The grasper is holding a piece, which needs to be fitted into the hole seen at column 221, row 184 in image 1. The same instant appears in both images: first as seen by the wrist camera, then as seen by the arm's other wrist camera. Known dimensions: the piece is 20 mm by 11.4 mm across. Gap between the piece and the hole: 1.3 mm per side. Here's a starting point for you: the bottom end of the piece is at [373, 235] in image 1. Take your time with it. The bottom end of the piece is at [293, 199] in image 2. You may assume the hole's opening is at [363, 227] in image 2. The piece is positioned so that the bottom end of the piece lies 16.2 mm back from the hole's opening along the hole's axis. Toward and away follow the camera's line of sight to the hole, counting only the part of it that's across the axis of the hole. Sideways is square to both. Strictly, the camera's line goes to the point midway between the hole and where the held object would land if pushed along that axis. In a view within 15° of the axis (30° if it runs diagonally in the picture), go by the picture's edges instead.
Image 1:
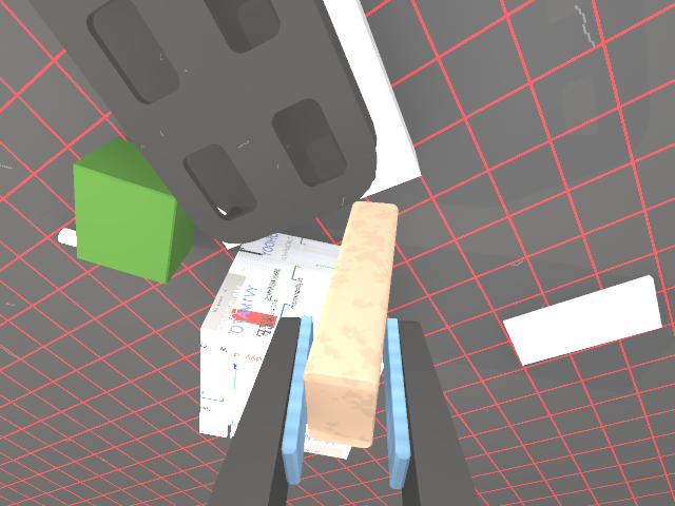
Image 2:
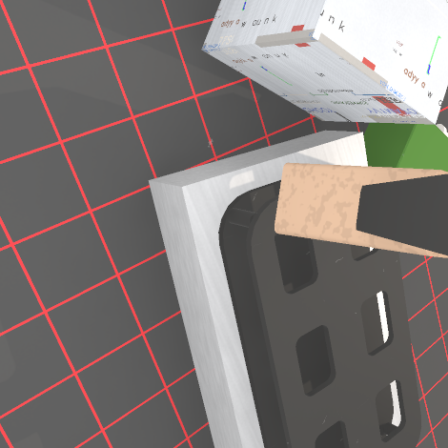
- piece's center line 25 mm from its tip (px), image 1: [360, 301]
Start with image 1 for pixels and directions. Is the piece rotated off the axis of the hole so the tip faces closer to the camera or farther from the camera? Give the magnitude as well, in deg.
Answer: 5 deg closer
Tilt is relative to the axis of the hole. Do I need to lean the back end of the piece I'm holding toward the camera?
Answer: Yes.
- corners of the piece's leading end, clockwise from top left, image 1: [352, 199], [399, 203], [392, 267], [351, 262]
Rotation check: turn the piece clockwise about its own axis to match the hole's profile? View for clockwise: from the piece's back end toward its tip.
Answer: no
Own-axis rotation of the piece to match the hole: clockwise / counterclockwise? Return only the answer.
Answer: counterclockwise
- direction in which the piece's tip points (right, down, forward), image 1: [0.18, -0.60, 0.78]
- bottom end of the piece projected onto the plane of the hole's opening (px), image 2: [260, 194]
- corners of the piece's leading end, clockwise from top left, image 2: [283, 161], [312, 168], [302, 236], [272, 233]
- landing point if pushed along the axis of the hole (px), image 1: [373, 206]
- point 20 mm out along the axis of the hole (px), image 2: [404, 235]
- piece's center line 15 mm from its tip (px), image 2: [331, 203]
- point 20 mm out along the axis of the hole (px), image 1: [196, 218]
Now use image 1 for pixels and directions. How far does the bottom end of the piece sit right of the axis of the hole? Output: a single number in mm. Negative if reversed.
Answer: +44
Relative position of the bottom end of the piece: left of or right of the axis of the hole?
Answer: right
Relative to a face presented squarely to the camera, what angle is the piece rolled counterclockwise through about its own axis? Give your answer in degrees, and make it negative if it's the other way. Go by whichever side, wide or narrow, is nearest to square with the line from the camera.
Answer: +6
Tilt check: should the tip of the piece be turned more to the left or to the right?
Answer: left
